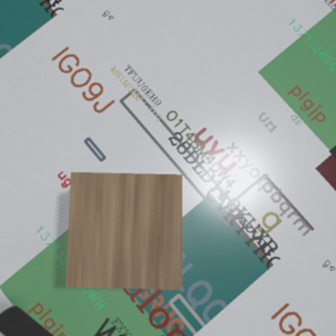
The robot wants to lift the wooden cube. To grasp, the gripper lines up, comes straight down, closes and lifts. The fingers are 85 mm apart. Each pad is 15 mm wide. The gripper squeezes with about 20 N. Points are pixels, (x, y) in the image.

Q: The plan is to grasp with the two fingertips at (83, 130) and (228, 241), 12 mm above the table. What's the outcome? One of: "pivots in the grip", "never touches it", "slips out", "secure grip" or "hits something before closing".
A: slips out
